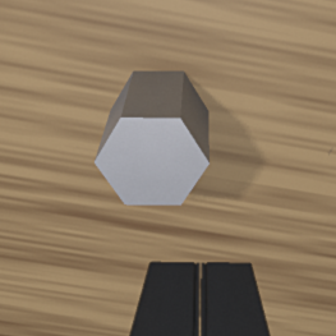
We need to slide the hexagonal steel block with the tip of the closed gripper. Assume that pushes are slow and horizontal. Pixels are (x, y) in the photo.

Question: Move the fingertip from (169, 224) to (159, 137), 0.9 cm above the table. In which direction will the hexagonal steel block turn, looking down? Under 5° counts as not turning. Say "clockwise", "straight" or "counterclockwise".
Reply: straight

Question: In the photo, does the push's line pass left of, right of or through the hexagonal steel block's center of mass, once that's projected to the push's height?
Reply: Through it

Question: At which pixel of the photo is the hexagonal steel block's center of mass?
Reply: (155, 134)

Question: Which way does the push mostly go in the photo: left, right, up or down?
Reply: up
